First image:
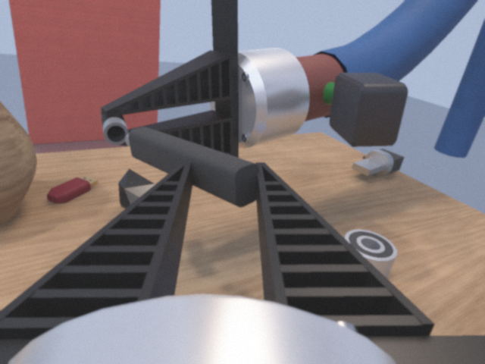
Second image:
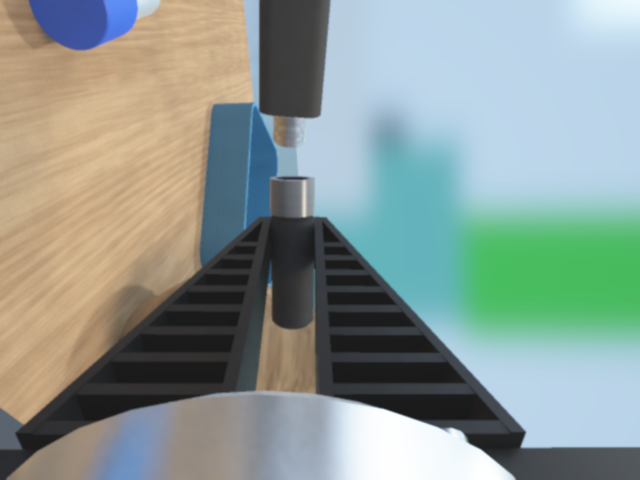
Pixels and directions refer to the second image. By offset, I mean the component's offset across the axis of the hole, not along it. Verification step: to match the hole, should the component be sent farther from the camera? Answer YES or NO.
YES
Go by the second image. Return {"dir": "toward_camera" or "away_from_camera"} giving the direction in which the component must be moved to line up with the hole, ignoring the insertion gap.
{"dir": "away_from_camera"}
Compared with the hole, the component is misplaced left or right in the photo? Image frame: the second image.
Left
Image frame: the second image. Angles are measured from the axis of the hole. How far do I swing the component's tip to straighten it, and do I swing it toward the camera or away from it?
22°, toward the camera
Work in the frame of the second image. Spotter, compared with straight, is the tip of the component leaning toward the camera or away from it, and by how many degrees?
Away from the camera, 22°
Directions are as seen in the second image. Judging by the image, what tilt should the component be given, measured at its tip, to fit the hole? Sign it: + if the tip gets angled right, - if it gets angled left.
3°
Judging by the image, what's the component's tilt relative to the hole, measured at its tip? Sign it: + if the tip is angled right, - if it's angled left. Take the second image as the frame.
-3°
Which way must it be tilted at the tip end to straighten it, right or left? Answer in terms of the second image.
right
